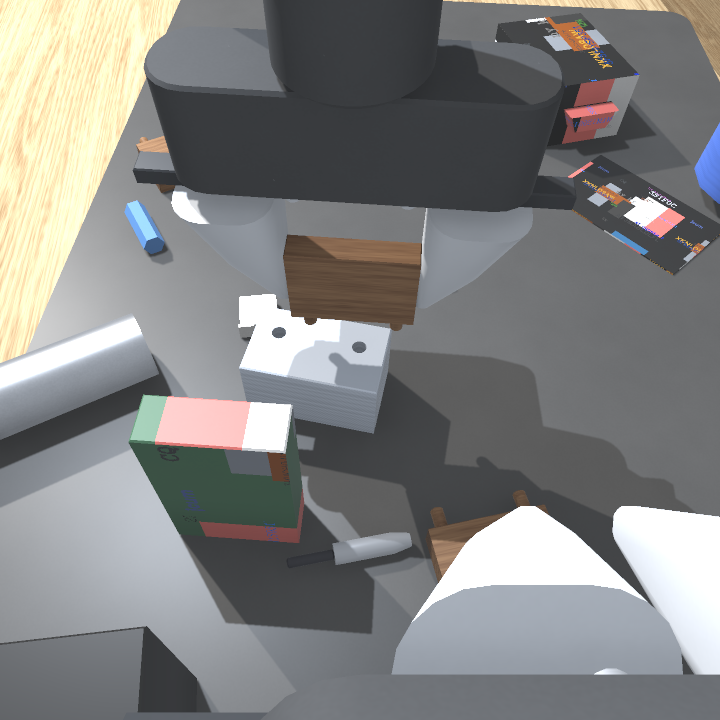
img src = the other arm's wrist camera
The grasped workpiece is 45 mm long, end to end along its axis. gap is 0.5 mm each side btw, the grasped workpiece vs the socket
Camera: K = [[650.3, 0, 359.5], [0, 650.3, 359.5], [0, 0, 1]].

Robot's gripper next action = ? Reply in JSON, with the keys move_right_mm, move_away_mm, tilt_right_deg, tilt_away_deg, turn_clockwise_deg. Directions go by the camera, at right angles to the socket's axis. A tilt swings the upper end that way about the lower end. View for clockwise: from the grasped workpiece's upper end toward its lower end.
{"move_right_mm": -14.2, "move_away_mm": 0.7, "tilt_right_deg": 1, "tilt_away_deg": 4, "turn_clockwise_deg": 7}

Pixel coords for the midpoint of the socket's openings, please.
[318, 339]

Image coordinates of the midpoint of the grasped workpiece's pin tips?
[353, 323]

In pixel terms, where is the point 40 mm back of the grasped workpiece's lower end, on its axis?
[353, 258]

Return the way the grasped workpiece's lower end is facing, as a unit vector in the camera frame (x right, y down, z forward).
[-0.01, 0.52, 0.85]

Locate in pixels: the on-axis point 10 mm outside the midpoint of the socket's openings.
[318, 324]

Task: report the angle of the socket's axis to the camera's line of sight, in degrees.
38 degrees

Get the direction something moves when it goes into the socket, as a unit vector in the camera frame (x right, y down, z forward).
[-0.02, 0.59, 0.81]

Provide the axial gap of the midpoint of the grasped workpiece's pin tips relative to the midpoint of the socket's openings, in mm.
11.3 mm

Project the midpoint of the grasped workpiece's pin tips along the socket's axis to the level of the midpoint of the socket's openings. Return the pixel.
[352, 340]

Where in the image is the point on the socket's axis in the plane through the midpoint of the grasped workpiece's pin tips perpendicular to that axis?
[318, 322]

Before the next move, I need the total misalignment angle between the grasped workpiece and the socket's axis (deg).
4 degrees

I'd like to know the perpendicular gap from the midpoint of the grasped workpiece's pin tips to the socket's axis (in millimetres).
14.2 mm
